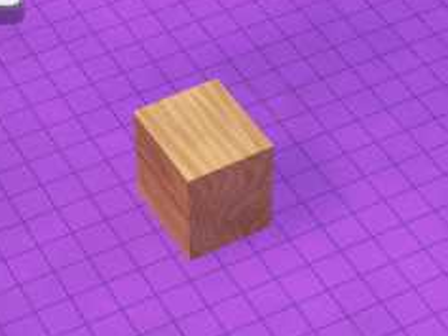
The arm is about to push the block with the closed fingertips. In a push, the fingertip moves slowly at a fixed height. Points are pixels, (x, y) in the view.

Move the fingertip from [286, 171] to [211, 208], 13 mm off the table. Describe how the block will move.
It slides, and turns clockwise by about 35° (seen from above).
